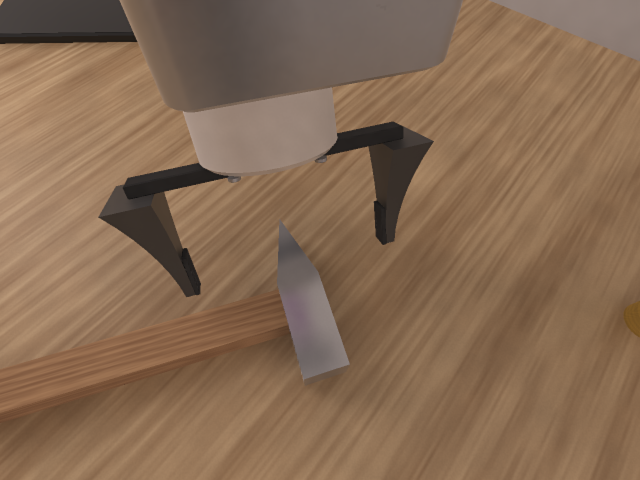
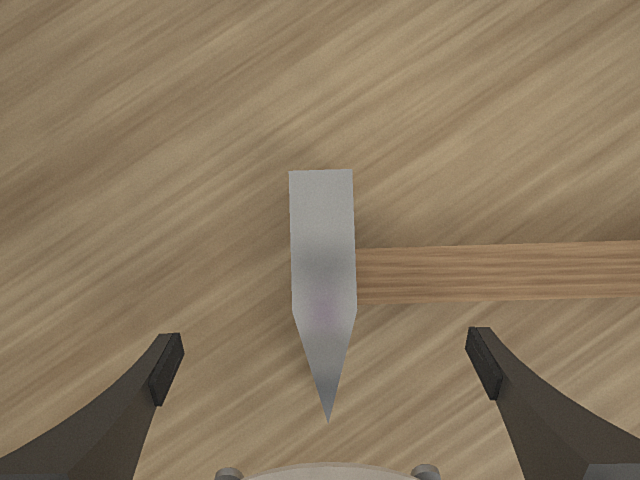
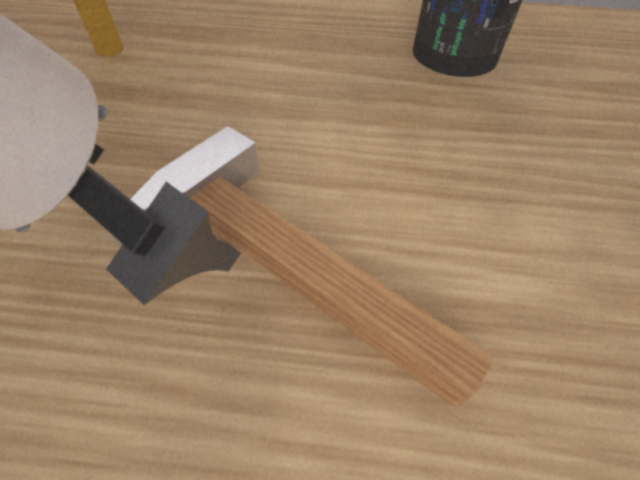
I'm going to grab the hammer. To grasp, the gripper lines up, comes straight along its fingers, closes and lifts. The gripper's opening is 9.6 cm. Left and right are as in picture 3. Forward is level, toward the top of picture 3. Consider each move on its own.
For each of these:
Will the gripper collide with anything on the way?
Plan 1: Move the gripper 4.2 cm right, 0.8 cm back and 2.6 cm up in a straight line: No.
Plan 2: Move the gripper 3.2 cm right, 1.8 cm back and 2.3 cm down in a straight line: Yes.
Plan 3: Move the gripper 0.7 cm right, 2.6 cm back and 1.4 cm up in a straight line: No.
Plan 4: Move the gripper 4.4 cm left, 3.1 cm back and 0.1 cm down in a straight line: No.
